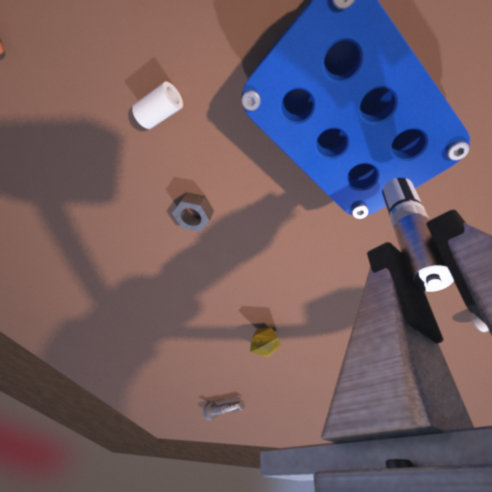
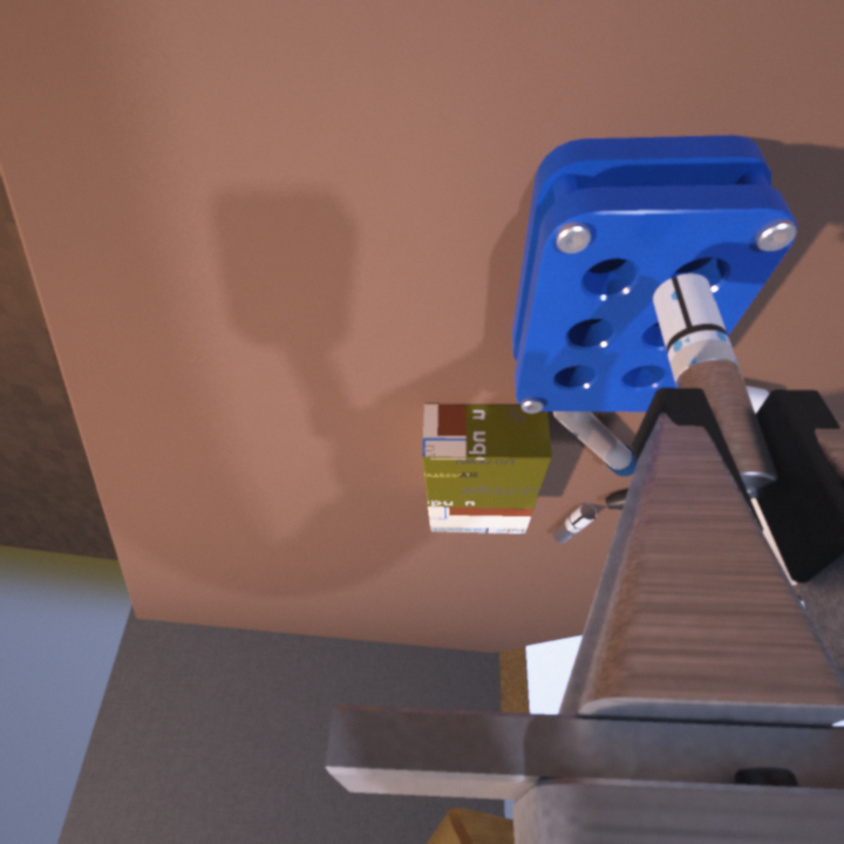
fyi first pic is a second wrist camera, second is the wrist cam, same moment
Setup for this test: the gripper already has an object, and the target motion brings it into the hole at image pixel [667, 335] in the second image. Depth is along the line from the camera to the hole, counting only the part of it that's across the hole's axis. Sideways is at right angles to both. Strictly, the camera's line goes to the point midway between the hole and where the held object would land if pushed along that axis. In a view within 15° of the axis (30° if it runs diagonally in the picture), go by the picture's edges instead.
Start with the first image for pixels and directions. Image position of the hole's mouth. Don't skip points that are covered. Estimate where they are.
[331, 143]

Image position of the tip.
[396, 189]

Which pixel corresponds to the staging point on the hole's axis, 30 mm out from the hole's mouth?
[334, 184]

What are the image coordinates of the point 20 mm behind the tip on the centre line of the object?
[410, 223]

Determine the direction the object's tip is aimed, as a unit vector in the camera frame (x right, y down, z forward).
[0.14, -0.67, 0.73]

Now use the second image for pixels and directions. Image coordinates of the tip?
[680, 292]

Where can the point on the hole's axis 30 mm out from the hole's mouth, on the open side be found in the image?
[694, 437]

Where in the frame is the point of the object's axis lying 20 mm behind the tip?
[704, 369]

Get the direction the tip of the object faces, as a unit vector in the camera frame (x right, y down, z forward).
[0.05, -0.84, 0.54]

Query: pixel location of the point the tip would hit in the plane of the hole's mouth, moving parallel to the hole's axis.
[669, 256]

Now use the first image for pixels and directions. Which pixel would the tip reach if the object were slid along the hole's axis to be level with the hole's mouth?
[391, 175]

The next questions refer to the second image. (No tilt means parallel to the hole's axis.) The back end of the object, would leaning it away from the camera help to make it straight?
Yes

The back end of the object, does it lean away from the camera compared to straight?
No

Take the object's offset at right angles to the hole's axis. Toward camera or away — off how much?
27.4 mm toward the camera.

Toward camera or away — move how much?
27.4 mm away from the camera.

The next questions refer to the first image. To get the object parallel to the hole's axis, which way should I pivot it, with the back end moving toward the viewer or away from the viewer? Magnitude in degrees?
2 deg toward

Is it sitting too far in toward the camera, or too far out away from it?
Too far out away from it
